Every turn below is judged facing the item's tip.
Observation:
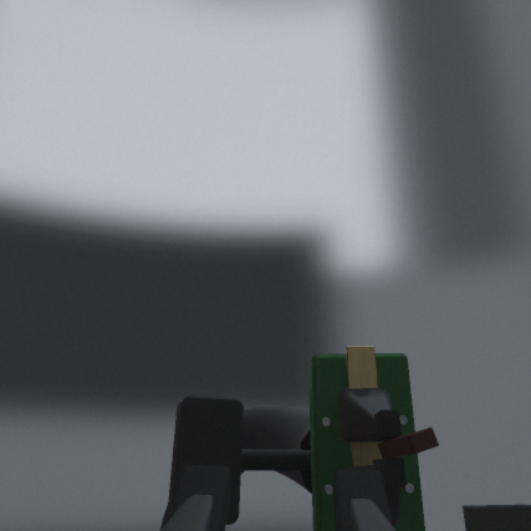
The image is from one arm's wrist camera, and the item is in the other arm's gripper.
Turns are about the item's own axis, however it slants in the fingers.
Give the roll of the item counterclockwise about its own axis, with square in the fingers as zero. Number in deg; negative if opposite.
16.2

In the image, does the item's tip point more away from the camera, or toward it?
toward

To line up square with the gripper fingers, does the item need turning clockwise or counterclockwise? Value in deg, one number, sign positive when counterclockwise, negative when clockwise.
-16.2
